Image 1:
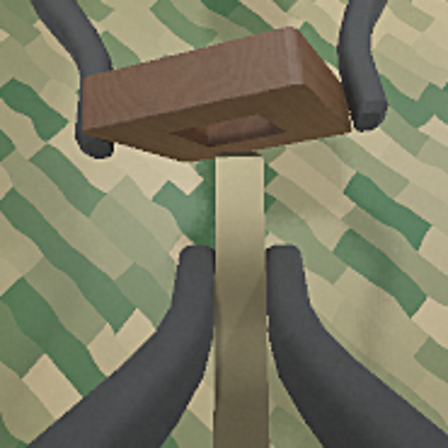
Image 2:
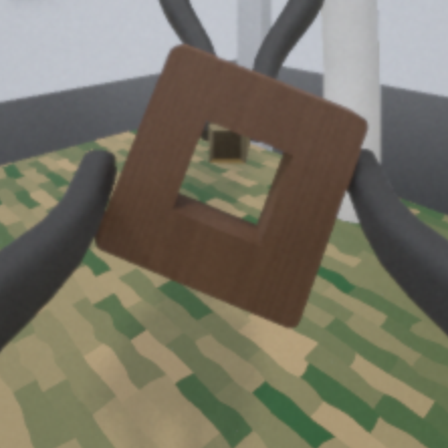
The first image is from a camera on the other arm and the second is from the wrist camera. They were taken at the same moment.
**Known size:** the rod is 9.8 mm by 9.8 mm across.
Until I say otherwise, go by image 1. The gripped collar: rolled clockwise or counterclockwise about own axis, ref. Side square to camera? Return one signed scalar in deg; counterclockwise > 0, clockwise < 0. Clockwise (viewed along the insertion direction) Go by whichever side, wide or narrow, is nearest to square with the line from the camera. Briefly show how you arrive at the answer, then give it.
Across its leading end, its midline runs from x=139, y=150 to x=333, y=112
Square to the camera, that would run from x=125, y=143 to x=334, y=121
So it's rolled about 21° clockwise
Final answer: -21
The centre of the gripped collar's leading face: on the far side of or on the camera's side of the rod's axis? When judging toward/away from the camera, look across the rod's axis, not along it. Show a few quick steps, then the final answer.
Image 1: leading end at x=231, y=132, rod at x=239, y=155
Image 2: leading end at x=232, y=167, rod at x=226, y=145
Let g be the gap along the axis, d the offset away from image 1's camera, and s the offset to the right in image 1
s ≈ -1.9 mm
In image 1 it looks 5.1 mm out along the axis: 0.98 g - 0.19 d = 5.1
In image 2 it looks 4.2 mm out along the axis: 0.25 g + 0.89 d + 0.39 s = 4.2
Solving: g = 6.0 mm, d = 3.9 mm
Final answer: Far side
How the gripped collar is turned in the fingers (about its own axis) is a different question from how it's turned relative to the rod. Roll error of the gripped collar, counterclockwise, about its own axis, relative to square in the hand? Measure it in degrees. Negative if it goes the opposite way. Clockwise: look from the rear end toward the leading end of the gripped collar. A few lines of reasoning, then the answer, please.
Across its leading end, its midline runs from x=139, y=150 to x=333, y=112
Square in the fingers, that would run from x=125, y=143 to x=334, y=122
So it's rolled about 22° clockwise
Final answer: -22
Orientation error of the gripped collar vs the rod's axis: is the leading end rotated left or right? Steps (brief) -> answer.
Leading end at x=231, y=132
10 mm back along its center line: x=226, y=90
If it were straight, that would be at x=230, y=90
The difference has a component of 4.1 px left
At about 4.31 px/mm, that's 4.1 / 4.31 = 1.0 mm
Its rear end leans asin(1.0 / 10) = 6° that way, so its leading end points right
Final answer: Right
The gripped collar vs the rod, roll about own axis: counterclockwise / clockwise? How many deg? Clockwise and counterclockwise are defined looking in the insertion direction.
Clockwise, 22°
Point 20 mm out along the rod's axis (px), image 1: x=239, y=68
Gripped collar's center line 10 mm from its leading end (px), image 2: x=232, y=180
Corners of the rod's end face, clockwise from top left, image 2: x=212, y=130, x=240, y=131, x=240, y=159, x=212, y=159
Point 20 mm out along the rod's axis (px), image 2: x=217, y=167
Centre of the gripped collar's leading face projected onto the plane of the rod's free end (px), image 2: x=234, y=160
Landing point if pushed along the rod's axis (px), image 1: x=231, y=158
